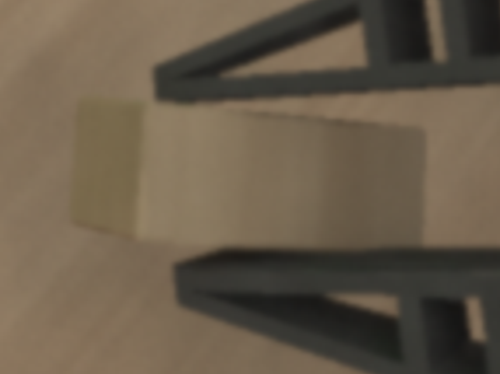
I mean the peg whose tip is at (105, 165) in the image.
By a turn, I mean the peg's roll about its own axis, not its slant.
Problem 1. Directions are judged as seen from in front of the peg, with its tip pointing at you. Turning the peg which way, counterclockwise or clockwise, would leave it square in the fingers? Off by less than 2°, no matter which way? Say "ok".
Counterclockwise
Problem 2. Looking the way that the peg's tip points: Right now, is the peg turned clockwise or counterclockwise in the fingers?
Counterclockwise
